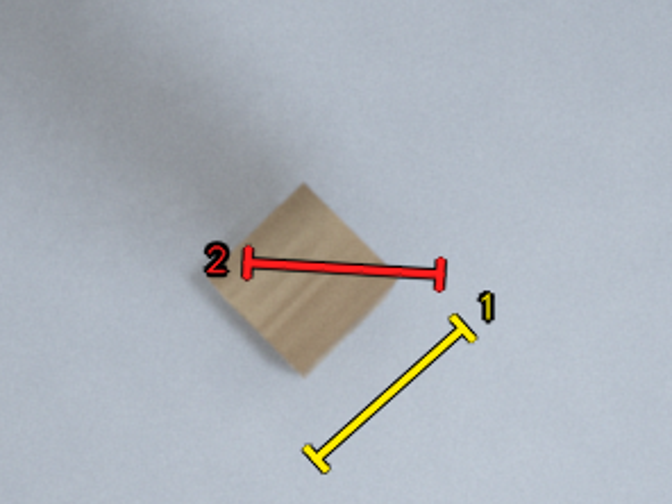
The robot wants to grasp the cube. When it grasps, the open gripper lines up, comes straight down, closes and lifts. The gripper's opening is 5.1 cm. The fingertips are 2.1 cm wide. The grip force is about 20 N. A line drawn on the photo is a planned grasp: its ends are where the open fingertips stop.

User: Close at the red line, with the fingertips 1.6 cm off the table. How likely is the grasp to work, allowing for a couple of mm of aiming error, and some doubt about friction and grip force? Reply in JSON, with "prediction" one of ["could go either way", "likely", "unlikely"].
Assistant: {"prediction": "unlikely"}
